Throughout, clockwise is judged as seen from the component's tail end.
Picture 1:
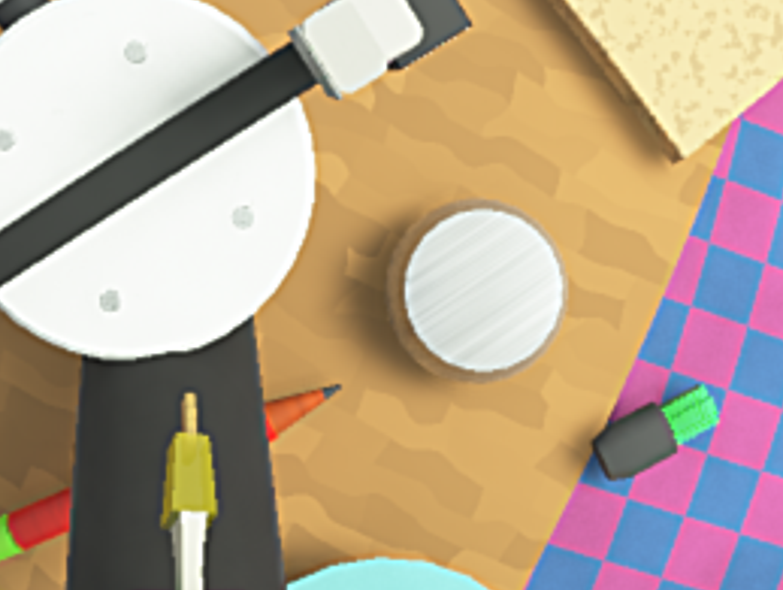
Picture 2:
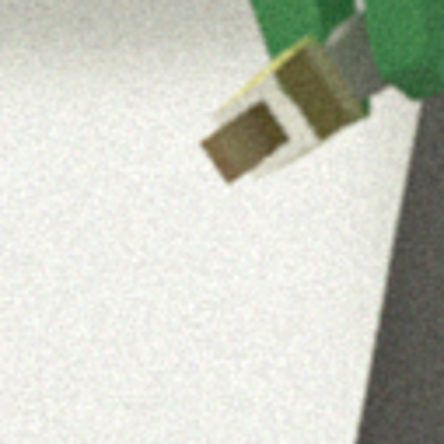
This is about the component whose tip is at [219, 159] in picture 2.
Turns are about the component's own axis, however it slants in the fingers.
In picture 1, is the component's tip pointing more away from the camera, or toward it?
away

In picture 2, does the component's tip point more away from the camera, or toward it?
toward

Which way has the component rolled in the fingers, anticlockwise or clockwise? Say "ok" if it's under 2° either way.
clockwise
